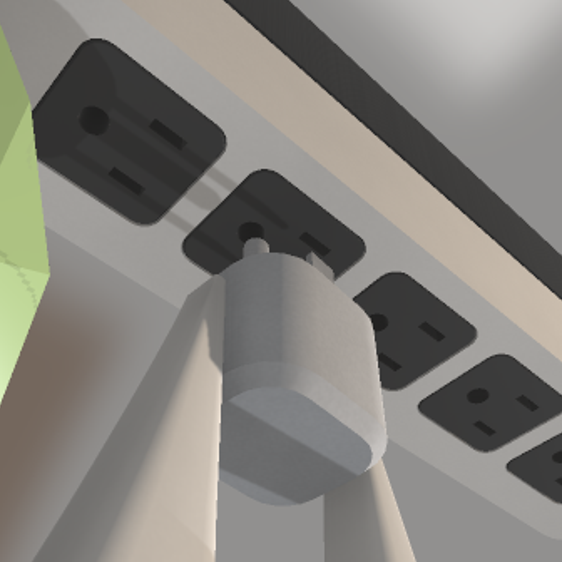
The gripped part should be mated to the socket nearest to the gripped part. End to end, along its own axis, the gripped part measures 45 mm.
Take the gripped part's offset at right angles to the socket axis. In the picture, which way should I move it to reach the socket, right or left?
left
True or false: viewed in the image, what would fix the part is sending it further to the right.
False
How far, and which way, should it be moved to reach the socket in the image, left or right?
0.7 mm left
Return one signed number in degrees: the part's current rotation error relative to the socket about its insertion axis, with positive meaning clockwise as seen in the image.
5
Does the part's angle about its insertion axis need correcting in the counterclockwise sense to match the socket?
Yes.
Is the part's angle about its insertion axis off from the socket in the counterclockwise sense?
No.
